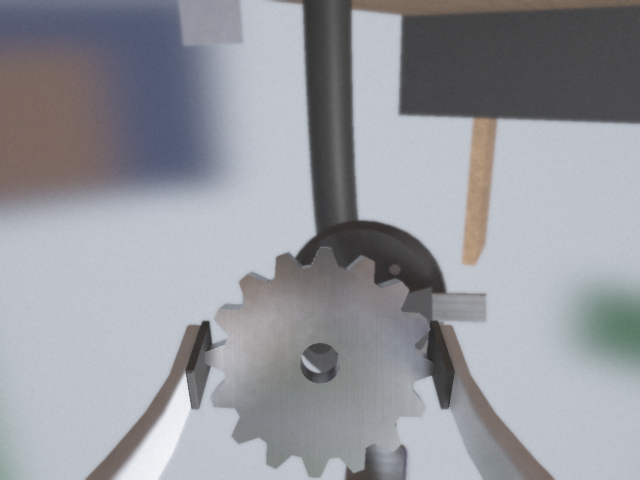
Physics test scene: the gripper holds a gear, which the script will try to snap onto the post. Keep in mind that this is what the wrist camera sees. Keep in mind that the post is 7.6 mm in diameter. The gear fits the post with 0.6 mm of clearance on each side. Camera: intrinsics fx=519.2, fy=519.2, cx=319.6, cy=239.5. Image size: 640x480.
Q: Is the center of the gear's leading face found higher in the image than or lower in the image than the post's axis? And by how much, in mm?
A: 0 mm
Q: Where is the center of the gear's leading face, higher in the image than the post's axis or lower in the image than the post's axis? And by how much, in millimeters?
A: 0 mm
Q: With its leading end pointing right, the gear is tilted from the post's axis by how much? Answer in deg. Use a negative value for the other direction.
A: 0
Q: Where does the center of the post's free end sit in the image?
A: (320,340)
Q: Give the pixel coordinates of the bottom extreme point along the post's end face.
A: (320,354)
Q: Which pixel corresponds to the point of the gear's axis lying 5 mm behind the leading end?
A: (320,359)
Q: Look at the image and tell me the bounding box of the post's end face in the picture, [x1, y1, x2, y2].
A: [306, 326, 333, 353]
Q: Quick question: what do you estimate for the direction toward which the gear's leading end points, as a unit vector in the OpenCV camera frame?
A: [0.00, -0.01, 1.00]
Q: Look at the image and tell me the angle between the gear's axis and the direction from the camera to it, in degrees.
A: 13°
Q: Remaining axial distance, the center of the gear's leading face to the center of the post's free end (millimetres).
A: Unclear from nearly end-on: probably 14 to 29 mm. A look from the side would settle it.
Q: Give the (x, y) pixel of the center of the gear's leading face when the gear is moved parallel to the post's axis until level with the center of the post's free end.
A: (320,339)
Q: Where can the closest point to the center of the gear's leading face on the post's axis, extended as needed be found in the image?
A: (320,354)
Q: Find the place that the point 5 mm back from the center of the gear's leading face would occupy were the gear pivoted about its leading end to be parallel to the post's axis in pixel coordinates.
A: (320,358)
